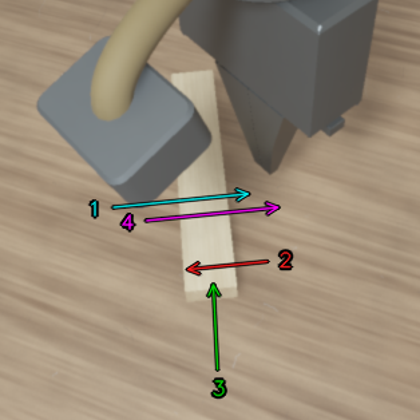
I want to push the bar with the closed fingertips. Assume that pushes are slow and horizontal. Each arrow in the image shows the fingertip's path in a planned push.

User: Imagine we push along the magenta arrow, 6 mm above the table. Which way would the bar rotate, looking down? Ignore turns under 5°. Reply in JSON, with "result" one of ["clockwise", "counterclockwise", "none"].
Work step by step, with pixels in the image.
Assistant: The push goes from (146, 220) to (277, 207).
In the image, it goes mostly right.
The center of mass is at (201, 174).
The push's line passes below the center of mass.
Pushing right, below the center of mass, turns it counterclockwise.
Answer: {"result": "counterclockwise"}
